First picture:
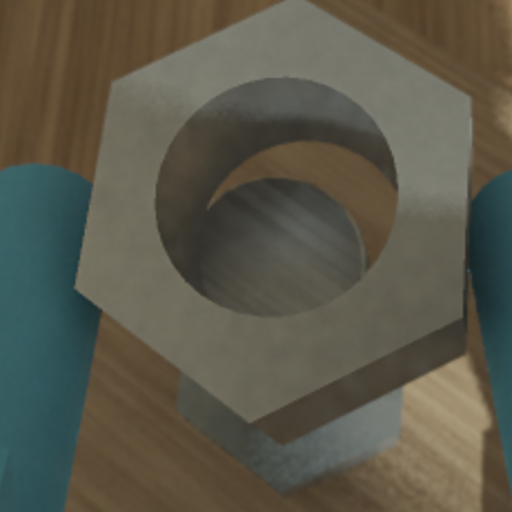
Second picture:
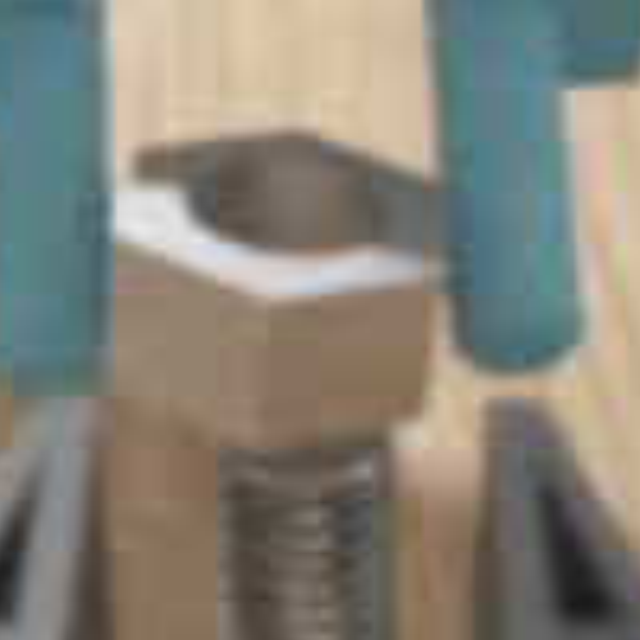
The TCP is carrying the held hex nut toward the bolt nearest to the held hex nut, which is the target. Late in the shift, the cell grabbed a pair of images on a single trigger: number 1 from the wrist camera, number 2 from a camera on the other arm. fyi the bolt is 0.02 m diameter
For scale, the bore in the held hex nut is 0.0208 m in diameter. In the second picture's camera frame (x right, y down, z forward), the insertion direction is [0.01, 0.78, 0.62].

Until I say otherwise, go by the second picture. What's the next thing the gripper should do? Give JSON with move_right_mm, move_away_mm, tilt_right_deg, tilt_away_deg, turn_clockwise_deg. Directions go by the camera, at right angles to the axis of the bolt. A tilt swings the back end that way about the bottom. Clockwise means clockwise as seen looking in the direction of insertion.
{"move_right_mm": 3.2, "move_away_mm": -0.3, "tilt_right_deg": -6, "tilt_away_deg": 0, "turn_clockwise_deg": 0}
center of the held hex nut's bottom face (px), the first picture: (302, 243)
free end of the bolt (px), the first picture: (274, 261)
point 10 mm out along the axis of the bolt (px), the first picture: (268, 236)
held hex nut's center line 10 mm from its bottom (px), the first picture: (287, 214)
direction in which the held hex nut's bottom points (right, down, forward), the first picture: [0.15, 0.45, 0.88]
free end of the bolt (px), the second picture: (305, 430)
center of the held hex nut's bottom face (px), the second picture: (272, 357)
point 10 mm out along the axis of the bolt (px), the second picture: (303, 347)
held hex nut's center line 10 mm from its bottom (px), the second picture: (281, 271)
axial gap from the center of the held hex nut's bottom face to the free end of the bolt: 8.7 mm
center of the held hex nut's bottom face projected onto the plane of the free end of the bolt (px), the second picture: (274, 429)
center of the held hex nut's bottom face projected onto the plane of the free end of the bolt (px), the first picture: (305, 264)
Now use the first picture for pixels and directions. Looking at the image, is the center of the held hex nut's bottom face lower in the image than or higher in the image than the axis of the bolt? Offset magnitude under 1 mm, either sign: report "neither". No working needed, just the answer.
neither
